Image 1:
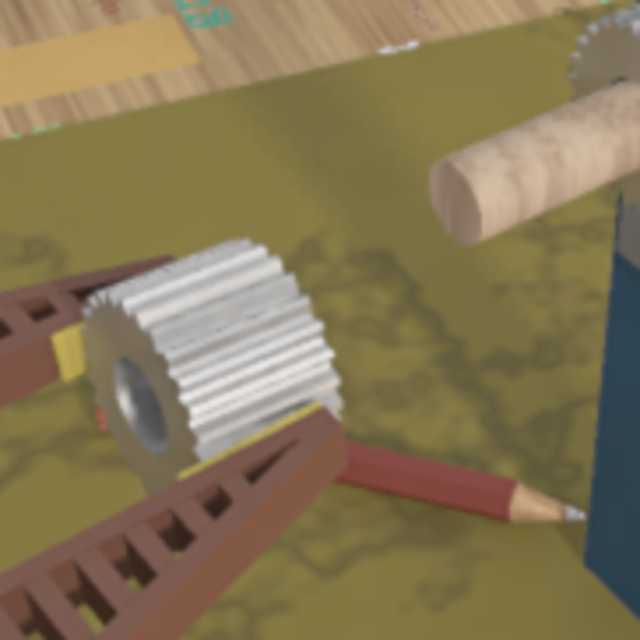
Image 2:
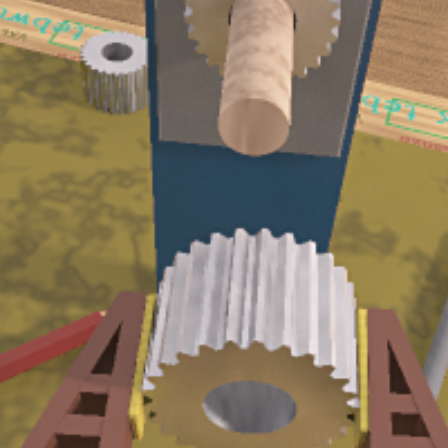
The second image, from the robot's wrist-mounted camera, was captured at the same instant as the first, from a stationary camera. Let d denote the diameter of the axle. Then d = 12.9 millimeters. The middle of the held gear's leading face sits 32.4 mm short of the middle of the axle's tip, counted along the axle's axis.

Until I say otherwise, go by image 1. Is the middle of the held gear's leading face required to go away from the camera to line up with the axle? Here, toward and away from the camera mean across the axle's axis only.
No

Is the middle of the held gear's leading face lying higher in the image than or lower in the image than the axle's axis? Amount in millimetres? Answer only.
8.3 mm lower

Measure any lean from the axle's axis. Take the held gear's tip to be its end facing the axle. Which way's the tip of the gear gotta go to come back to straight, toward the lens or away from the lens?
Toward
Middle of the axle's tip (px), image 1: (455, 203)
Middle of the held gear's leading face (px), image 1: (277, 349)
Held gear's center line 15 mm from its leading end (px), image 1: (183, 388)
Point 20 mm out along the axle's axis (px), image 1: (338, 254)
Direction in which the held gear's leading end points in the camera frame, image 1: [0.79, -0.37, 0.49]
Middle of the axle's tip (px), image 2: (253, 127)
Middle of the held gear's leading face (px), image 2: (257, 300)
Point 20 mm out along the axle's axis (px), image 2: (247, 206)
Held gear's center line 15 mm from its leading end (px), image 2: (252, 373)
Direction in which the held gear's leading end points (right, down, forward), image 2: [0.04, -0.77, 0.63]
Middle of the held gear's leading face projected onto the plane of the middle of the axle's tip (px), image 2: (265, 167)
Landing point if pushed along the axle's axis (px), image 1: (465, 262)

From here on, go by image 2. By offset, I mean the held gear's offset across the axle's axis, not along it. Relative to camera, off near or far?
Far

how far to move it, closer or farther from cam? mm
closer, 9.0 mm
